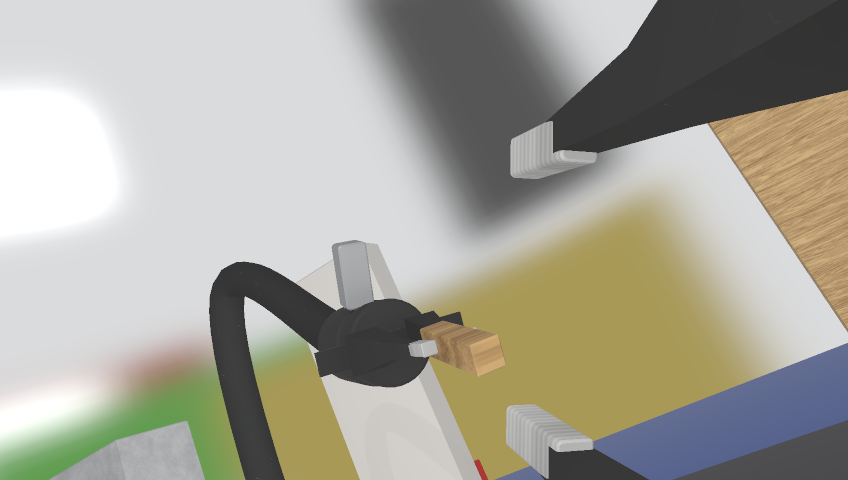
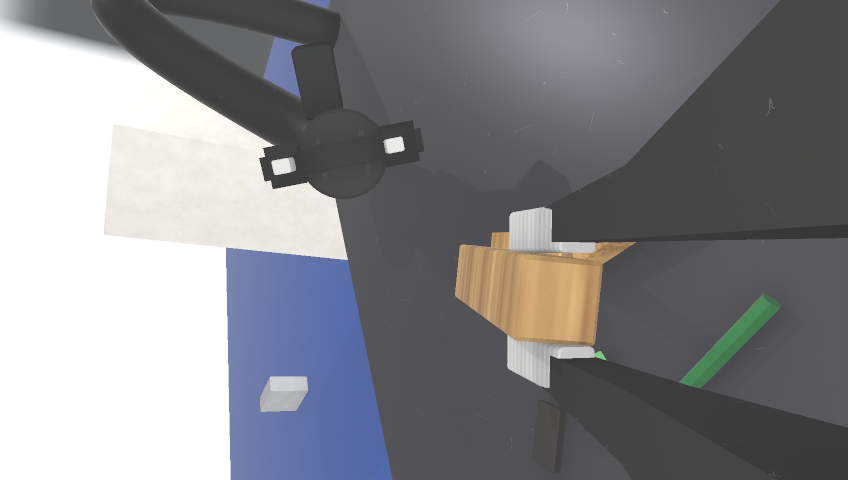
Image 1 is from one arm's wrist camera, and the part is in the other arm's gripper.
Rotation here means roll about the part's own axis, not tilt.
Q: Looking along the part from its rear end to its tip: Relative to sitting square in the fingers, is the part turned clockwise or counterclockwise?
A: clockwise
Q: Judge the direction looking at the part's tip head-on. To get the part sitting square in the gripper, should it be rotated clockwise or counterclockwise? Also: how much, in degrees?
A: clockwise, 4.2°
